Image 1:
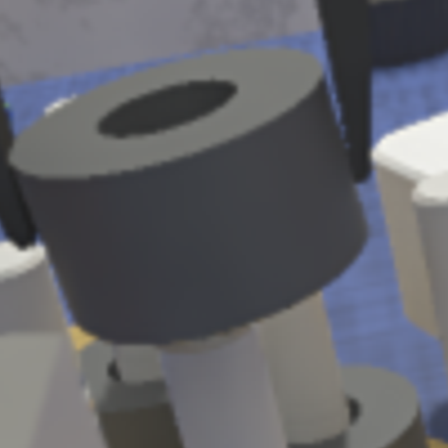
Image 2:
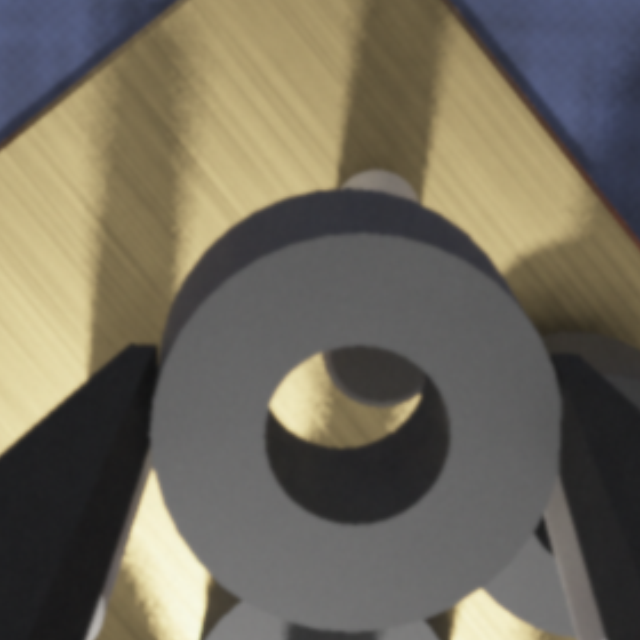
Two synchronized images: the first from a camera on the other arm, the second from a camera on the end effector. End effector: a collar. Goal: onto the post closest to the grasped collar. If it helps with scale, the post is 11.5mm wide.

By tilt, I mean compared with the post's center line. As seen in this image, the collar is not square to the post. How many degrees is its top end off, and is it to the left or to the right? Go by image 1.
4.0 degrees, to the left
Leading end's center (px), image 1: (222, 269)
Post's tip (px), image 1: (203, 323)
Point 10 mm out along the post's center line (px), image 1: (181, 243)
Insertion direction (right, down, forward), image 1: [0.14, 0.88, 0.46]
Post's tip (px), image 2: (381, 352)
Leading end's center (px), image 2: (343, 367)
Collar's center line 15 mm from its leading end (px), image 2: (354, 418)
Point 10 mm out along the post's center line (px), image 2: (382, 382)
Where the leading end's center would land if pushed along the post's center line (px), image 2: (344, 349)
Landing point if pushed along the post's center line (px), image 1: (234, 317)
